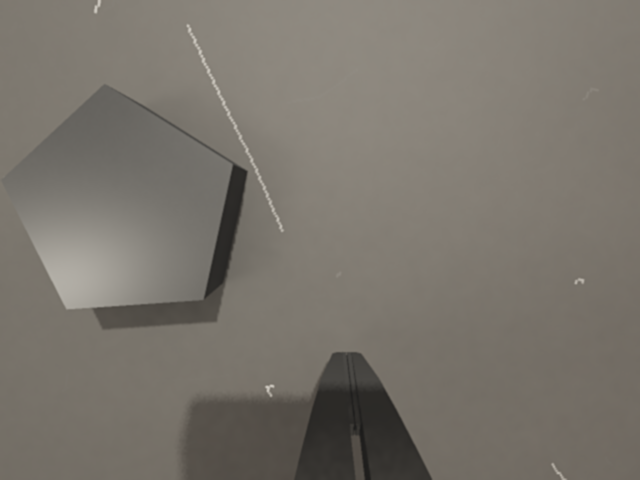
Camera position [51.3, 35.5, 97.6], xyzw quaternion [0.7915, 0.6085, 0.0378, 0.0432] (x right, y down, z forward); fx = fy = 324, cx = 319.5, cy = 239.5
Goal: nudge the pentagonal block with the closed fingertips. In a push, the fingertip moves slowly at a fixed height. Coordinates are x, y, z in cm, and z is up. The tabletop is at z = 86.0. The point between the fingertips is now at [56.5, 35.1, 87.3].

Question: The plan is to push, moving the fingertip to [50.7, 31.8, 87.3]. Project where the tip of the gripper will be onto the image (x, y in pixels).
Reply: [202, 215]

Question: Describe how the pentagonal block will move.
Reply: It slides, and turns counterclockwise by about 10° (seen from above).
